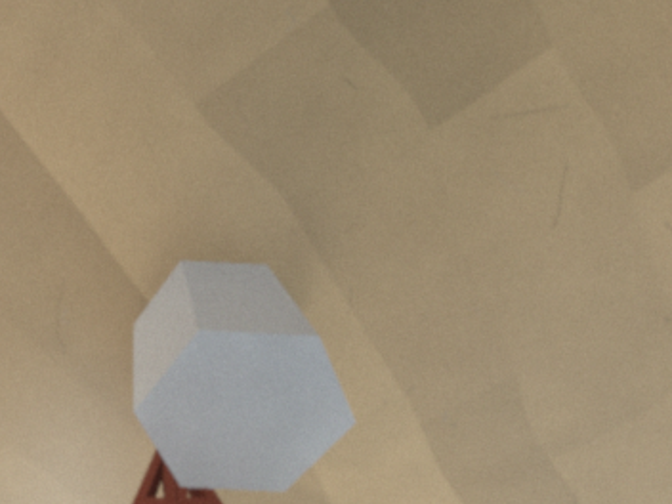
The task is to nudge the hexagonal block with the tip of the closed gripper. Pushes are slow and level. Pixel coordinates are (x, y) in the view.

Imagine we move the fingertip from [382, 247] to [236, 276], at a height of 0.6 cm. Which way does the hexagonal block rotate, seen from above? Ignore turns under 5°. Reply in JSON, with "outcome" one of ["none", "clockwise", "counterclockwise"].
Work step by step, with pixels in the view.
In the view, it goes mostly left.
The center of mass is at [227, 365]. Projected to the push's height, it's at [219, 338].
The push's line passes above the center of mass.
Pushing left, above the center of mass, turns it counterclockwise.
Answer: {"outcome": "counterclockwise"}
